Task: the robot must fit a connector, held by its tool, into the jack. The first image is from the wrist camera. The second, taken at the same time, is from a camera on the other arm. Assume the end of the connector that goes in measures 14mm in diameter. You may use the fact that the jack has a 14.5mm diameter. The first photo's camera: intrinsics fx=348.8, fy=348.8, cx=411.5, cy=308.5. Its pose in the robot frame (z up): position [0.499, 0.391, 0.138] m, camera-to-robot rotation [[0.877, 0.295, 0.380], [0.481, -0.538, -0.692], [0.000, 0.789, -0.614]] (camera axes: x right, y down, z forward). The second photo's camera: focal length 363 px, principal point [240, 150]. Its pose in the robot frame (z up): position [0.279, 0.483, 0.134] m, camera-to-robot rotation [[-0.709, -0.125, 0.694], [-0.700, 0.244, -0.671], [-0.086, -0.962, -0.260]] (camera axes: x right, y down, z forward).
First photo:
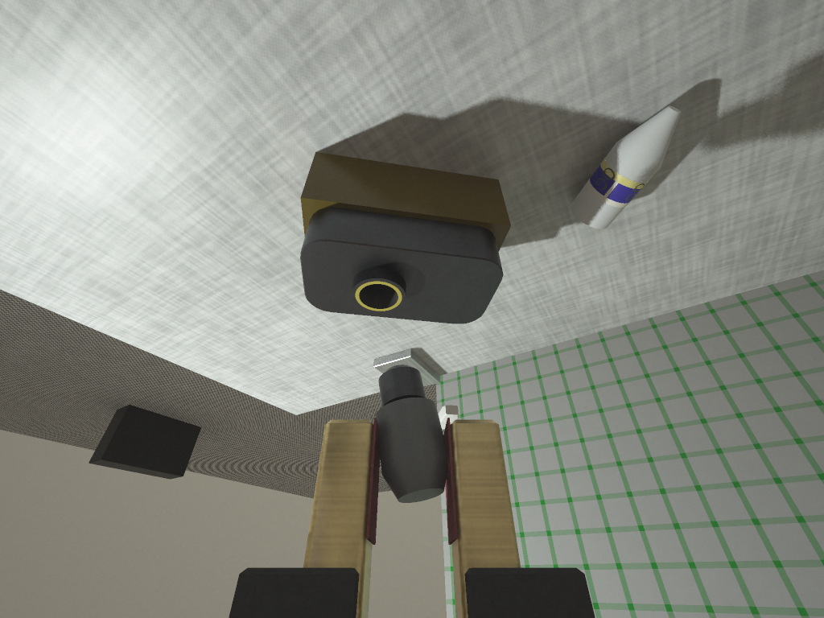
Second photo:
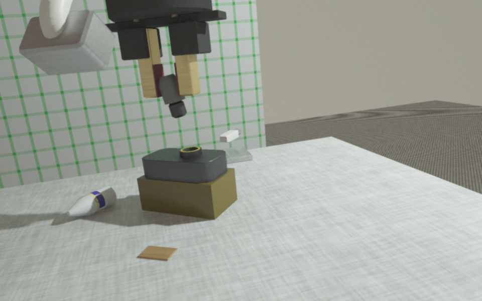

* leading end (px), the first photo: [398, 372]
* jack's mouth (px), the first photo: [378, 296]
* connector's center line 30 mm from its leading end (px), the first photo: [415, 466]
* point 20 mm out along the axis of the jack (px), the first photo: [375, 342]
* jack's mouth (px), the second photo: [190, 149]
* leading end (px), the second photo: [180, 116]
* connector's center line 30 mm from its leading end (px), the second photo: [169, 83]
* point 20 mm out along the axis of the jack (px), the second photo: [187, 127]
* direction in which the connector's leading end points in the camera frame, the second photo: [0.27, 0.93, 0.25]
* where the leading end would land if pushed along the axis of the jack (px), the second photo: [184, 147]
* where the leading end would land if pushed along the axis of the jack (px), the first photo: [400, 304]
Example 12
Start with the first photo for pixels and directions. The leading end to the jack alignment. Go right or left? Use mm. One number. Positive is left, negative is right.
8.3
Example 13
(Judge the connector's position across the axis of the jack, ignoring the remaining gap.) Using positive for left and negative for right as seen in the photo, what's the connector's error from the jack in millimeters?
-8.3 mm
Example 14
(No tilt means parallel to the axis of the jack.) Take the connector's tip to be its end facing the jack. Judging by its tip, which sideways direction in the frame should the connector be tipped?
Right
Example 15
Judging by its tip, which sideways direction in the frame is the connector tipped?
Left
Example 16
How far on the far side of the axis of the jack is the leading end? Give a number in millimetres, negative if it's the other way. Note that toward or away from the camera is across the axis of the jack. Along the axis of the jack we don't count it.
4.0
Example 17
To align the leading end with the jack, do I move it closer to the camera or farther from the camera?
closer
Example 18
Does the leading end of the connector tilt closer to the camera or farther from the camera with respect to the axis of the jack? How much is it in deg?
farther, 4°
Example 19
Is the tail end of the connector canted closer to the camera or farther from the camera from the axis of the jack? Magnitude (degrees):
closer, 4°
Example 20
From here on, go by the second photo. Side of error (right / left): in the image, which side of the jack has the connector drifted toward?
Left
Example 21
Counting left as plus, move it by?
-5.1 mm
